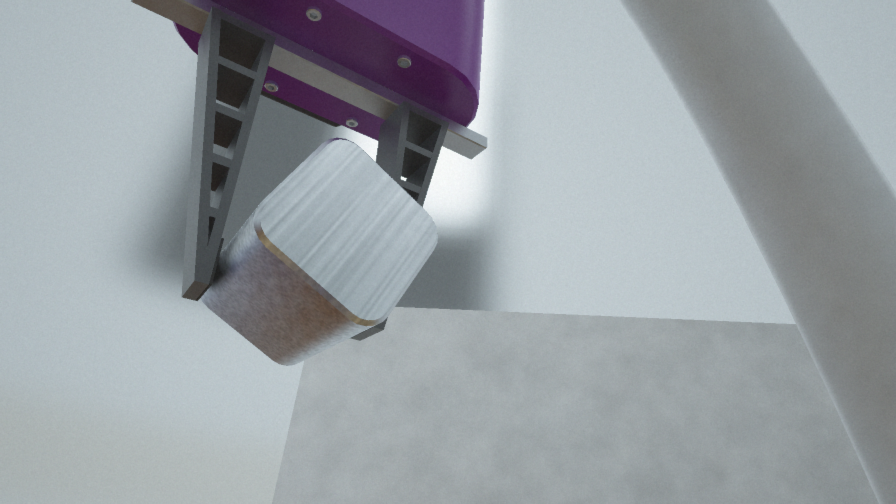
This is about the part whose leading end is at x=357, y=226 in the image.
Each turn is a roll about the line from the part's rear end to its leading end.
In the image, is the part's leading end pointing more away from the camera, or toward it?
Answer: Toward
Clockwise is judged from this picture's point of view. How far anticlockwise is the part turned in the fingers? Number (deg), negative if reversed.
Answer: -27
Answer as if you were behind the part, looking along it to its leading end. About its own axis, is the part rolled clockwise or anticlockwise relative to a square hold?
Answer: Anticlockwise
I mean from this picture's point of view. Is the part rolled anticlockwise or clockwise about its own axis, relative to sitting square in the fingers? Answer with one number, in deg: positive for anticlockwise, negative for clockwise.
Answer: -27
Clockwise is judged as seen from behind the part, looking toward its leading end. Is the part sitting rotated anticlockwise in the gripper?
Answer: Yes
